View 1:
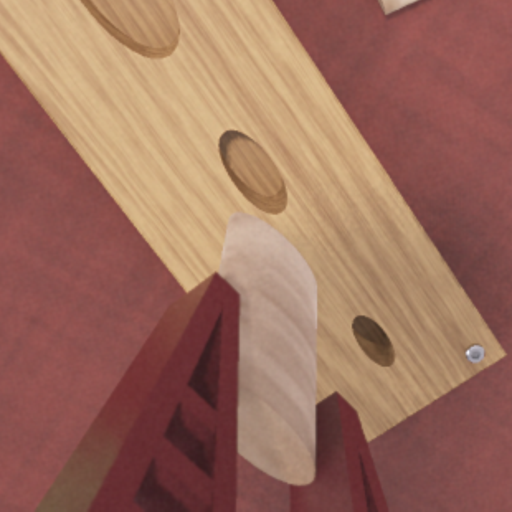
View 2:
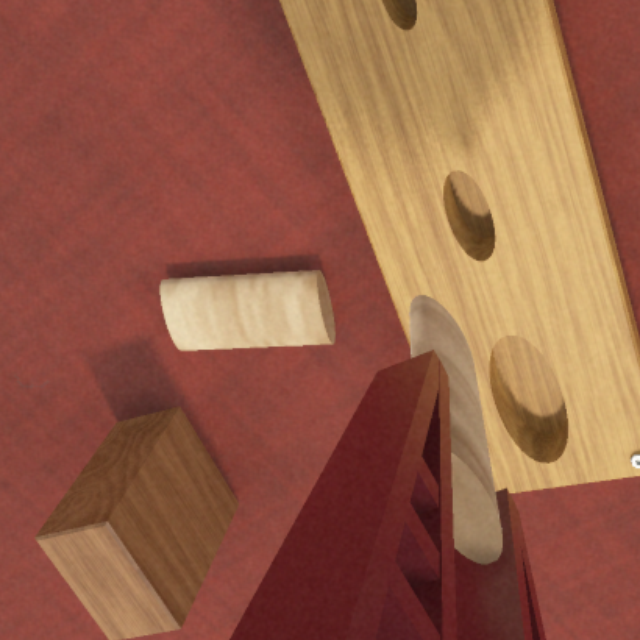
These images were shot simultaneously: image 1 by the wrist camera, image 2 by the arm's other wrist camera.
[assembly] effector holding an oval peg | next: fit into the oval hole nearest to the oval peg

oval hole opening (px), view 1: (253,172)
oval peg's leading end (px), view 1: (273,257)
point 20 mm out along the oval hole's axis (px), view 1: (263,210)
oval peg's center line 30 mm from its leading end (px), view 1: (261,387)
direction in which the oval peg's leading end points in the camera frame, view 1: [0.06, -0.39, 0.92]
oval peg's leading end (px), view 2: (442,344)
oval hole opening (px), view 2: (469,216)
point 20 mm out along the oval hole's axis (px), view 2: (457,266)
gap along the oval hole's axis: 42.3 mm
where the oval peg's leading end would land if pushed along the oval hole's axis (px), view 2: (471,224)
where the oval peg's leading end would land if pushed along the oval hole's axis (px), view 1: (249,166)

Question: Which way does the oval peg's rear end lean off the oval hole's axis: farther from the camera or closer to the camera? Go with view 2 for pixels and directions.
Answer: closer

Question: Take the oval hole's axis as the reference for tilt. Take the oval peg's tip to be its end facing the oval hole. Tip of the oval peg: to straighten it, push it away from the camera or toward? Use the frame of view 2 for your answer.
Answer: Toward

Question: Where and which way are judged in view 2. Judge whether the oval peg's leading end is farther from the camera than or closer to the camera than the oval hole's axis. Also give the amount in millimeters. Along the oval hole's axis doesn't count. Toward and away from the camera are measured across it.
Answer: farther, 1.4 mm

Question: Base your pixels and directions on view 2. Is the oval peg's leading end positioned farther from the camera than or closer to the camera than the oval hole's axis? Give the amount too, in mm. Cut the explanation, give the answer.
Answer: farther, 1.4 mm

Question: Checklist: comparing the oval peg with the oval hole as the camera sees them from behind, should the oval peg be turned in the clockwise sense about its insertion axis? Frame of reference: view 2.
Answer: Yes

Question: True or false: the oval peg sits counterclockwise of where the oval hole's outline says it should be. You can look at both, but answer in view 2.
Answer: True.

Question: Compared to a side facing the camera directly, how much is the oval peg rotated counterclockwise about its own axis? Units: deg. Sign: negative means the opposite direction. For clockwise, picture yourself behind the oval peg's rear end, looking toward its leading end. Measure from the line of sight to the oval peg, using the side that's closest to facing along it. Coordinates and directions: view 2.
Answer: 19

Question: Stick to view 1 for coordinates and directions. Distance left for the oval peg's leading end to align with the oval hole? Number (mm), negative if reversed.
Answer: -0.5

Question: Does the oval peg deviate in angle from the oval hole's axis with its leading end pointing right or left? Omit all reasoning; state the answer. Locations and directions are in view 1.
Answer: right

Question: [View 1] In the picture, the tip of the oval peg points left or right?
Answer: right

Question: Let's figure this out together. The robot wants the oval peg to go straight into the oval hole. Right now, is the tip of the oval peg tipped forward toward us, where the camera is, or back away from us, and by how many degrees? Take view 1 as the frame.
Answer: Forward toward us, 5 degrees.

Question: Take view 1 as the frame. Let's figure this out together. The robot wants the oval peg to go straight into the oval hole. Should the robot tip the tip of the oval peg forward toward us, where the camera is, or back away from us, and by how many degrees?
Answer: Back away from us, 5 degrees.
